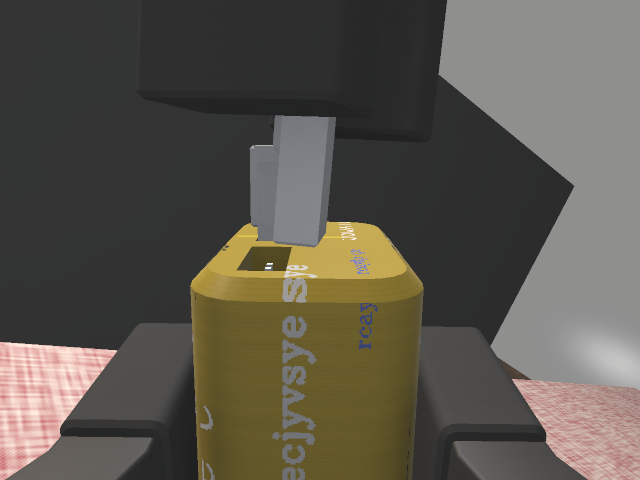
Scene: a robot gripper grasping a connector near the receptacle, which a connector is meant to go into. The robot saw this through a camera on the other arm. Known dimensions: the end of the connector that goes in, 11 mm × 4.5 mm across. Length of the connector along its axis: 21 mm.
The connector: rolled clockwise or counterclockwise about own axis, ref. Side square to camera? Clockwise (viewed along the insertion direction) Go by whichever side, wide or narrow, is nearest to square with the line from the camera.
Clockwise
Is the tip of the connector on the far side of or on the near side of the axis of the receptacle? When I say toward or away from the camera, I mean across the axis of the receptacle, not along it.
Near side
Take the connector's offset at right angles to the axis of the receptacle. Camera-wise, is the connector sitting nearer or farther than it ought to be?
nearer
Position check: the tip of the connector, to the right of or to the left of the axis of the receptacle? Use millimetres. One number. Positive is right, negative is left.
3.9
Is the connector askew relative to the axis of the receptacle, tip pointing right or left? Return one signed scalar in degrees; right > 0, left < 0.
-4.3
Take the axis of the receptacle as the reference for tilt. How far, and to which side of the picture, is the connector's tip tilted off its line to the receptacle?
4.3° to the left
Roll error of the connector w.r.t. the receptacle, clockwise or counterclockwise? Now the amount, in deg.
Clockwise, 5.5 deg
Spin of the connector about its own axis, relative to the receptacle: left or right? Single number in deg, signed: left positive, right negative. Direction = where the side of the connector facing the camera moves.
5.5
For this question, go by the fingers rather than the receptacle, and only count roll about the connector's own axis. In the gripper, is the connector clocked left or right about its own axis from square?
Right
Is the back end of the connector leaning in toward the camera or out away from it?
away
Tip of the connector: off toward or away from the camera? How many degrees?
Toward, 3.2°
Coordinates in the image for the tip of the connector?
(301, 238)
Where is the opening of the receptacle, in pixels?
(267, 257)
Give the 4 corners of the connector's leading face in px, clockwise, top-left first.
(272, 243), (289, 231), (325, 234), (317, 248)
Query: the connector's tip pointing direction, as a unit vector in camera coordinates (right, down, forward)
[-0.09, 0.99, 0.14]
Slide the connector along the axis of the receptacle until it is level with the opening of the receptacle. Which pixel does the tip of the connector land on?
(301, 259)
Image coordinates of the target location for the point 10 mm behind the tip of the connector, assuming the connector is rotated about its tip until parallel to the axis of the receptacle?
(302, 147)
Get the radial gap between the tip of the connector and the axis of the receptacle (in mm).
4.0 mm
